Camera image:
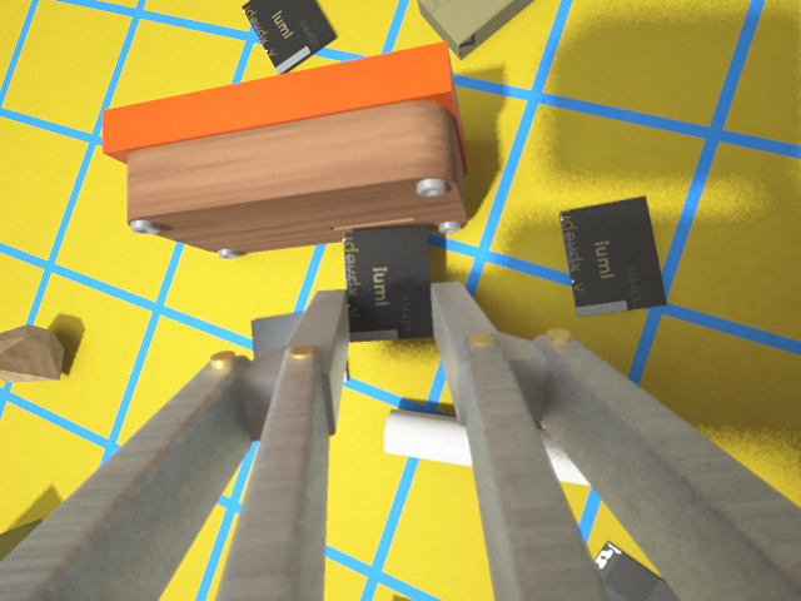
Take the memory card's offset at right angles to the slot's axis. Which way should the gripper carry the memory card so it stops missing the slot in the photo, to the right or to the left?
It should carry it to the left.
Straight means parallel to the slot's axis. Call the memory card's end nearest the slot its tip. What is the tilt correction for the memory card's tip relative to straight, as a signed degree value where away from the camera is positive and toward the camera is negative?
+6.4°
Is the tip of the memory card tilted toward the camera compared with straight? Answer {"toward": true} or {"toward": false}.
{"toward": true}
